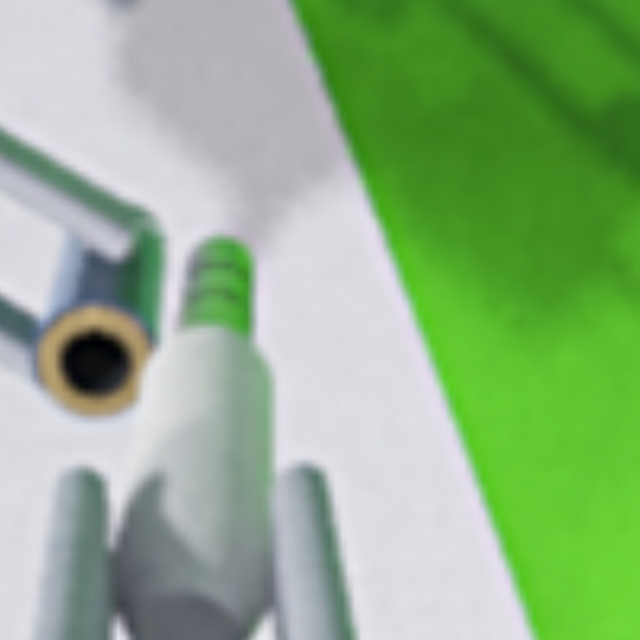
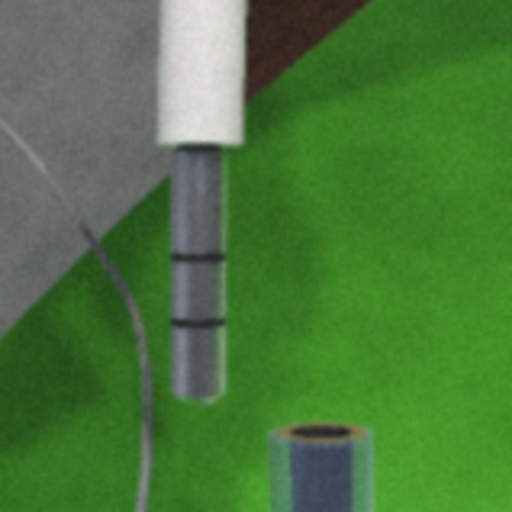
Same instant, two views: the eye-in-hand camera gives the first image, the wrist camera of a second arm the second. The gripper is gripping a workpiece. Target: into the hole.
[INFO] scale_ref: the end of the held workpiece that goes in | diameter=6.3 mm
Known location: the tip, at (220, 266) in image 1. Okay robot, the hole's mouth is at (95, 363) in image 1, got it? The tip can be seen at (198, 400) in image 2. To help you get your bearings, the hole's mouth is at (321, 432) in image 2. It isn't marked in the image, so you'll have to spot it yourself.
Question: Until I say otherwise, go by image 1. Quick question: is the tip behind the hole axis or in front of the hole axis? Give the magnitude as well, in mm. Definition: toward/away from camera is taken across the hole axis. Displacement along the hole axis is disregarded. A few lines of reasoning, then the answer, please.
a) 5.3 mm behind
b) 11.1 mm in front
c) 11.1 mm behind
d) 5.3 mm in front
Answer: Image 1: tip at (220, 266), hole at (95, 363)
Image 2: tip at (198, 400), hole at (321, 432)
Let g be the gap along the axis, d the offset away from image 1's camera, and s the offset to the right in image 1
s ≈ 10.3 mm
In image 1 it looks -10.3 mm out along the axis: 0.34 g + 0.94 d - 0.08 s = -10.3
In image 2 it looks 3.8 mm out along the axis: 0.98 g + 0.09 d + 0.19 s = 3.8
Solving: g = 2.9 mm, d = -11.1 mm
Final answer: b
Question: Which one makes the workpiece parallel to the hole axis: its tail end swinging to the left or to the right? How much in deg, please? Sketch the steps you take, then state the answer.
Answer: Tip at (220, 266)
50 mm back along its center line: (199, 502)
If it were straight, that would be at (222, 494)
The difference has a component of 22.4 px to the left
At about 15.78 px/mm, that's 22.4 / 15.78 = 1.4 mm
Its tail end leans asin(1.4 / 50) = 2° that way, so its tip points to the right
Final answer: Right, 2 degrees
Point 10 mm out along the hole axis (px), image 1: (88, 402)
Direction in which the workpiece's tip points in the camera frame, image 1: [0.04, -0.41, 0.91]
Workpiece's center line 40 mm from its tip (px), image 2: (201, 59)
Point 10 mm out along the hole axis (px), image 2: (321, 344)
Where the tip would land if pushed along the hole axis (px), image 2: (199, 424)
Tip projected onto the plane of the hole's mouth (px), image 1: (220, 257)
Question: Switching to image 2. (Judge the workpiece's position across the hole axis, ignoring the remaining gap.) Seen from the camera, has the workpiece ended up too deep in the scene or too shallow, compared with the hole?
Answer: Too deep
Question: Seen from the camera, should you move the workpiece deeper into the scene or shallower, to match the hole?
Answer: Shallower
